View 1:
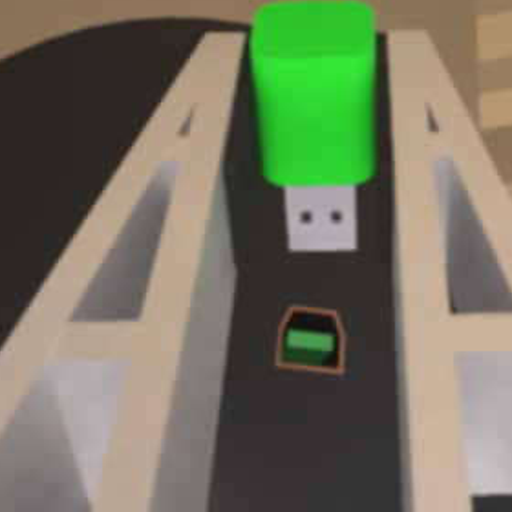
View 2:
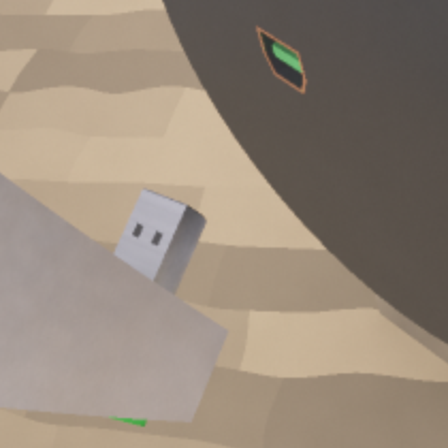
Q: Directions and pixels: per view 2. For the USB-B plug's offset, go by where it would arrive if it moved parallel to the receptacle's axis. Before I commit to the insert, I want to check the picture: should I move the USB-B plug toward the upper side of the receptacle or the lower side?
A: Move it toward the upper side in the picture.
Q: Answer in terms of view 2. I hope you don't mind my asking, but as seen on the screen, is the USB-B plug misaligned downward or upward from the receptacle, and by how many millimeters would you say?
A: Downward, 6.9 mm
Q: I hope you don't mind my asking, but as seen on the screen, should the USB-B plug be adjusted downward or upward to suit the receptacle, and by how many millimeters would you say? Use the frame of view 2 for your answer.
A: Upward, 6.9 mm
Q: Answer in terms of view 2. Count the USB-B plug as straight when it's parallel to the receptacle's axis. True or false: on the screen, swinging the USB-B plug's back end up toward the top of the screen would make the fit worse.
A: False
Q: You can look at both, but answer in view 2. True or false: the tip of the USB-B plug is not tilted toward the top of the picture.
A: False
